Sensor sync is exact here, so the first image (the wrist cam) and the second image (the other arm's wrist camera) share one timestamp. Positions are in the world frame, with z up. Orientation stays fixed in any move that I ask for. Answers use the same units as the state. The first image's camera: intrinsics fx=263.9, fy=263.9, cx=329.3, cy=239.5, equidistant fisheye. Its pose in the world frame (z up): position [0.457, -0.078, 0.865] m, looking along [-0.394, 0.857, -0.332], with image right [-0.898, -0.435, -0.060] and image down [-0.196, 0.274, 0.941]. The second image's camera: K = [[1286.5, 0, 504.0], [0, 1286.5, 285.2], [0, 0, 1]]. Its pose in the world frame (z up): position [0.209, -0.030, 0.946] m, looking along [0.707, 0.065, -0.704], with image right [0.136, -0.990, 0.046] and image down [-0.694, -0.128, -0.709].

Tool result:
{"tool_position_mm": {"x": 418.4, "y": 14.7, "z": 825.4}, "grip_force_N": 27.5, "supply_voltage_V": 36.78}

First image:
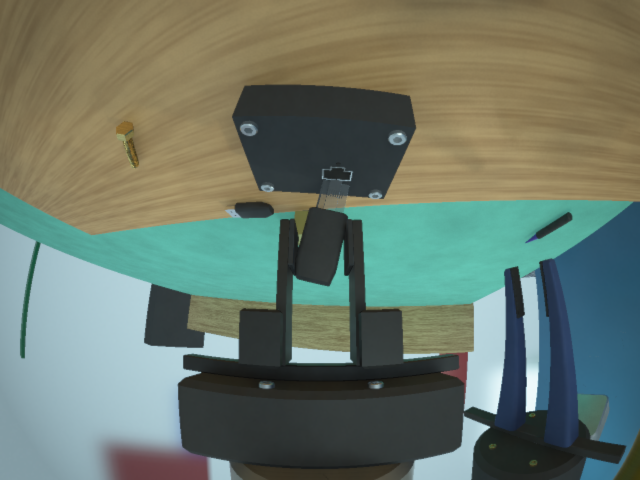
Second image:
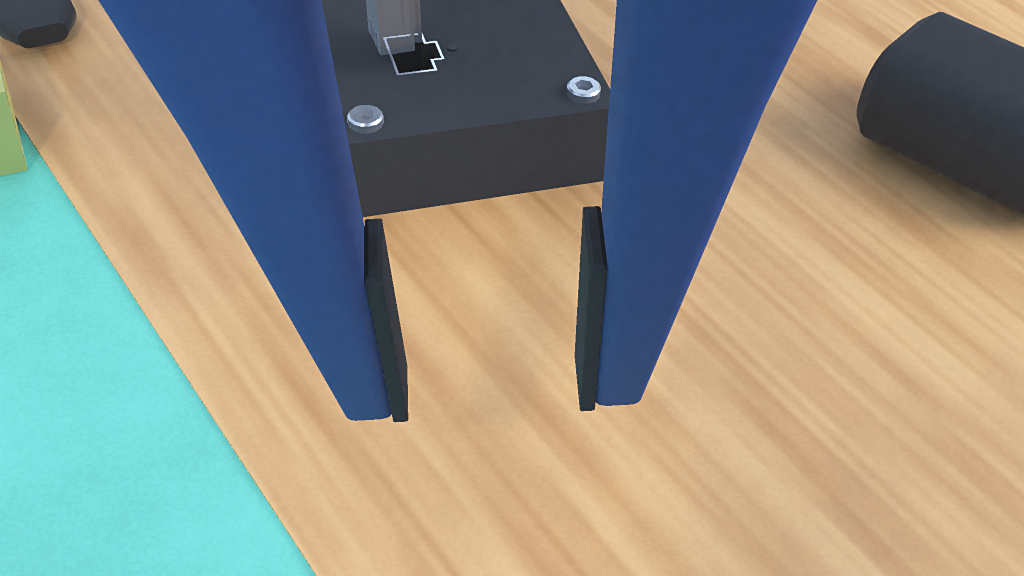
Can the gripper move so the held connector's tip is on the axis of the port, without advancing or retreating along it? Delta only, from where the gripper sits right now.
{"x": 1.5, "y": -3.3, "z": 0.0}
